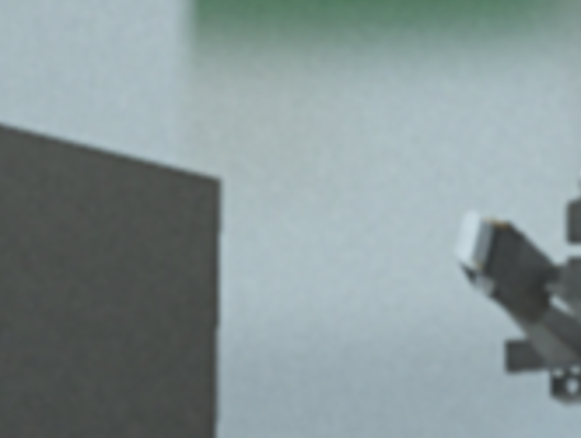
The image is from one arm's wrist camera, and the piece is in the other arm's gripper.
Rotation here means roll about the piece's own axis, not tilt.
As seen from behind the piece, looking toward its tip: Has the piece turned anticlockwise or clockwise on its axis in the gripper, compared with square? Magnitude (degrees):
anticlockwise, 17 deg

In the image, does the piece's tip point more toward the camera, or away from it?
toward

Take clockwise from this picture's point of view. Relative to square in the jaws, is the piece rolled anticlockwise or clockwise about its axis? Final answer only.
clockwise

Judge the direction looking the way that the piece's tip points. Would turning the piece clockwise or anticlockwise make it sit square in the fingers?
clockwise
